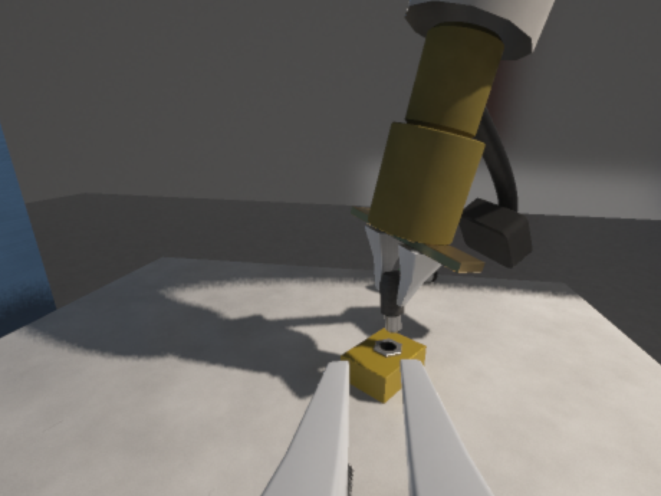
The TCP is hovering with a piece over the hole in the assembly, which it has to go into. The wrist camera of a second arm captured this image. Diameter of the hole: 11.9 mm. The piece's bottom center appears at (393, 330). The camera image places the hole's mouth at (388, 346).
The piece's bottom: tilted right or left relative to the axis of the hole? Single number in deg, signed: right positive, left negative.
6
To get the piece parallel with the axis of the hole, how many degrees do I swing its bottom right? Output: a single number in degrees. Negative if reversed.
-6
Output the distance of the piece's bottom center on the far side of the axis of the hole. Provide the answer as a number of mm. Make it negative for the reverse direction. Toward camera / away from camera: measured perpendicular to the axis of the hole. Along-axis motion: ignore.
3.1
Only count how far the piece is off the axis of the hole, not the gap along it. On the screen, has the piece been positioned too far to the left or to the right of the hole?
It has been positioned too far to the right.
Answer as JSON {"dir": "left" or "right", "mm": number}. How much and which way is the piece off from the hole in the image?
{"dir": "right", "mm": 2.9}
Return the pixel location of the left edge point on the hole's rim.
(379, 345)
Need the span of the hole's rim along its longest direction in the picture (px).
17 px
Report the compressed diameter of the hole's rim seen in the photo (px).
9 px
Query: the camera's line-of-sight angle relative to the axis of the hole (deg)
57°
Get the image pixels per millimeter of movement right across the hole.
1.4
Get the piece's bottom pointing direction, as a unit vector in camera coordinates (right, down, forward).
[0.07, 0.97, 0.22]
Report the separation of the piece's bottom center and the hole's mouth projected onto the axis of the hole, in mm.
11.1 mm
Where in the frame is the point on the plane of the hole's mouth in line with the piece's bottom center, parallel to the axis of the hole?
(392, 344)
